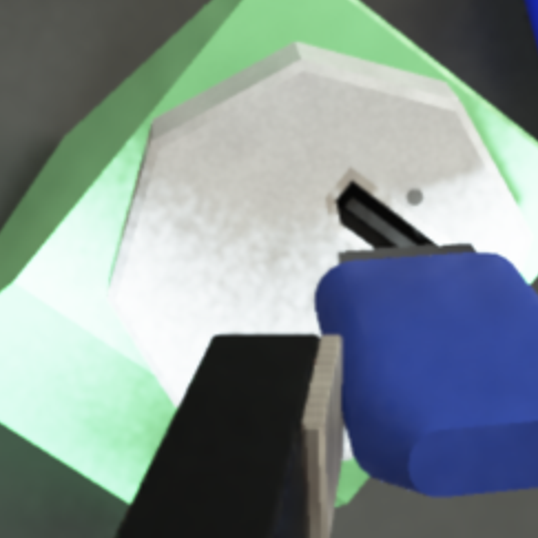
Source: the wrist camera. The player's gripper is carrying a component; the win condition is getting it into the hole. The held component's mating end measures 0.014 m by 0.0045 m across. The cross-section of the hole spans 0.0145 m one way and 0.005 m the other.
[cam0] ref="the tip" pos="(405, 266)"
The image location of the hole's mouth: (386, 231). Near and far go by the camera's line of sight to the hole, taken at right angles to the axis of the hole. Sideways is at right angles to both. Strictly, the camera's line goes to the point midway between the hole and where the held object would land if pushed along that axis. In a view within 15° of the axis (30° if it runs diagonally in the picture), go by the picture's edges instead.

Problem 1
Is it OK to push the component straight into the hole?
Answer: No. Tilt the component's tail end 3° away from the camera, pivoting on its tip. Roll it 40° clockwise, as seen from its tail end. Shift the component 3.3 mm away from the camera. Then slide it straight in.

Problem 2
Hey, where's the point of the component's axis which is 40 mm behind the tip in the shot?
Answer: (479, 418)

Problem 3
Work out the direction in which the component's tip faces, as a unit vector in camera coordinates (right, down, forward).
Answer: [-0.19, -0.16, 0.97]

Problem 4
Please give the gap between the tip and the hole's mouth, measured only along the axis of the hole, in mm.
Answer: 20.8 mm

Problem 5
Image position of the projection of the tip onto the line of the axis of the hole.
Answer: (412, 295)

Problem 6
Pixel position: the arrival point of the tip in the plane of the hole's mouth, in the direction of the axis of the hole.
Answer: (379, 205)

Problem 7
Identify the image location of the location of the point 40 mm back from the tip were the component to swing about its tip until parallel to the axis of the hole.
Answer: (479, 443)
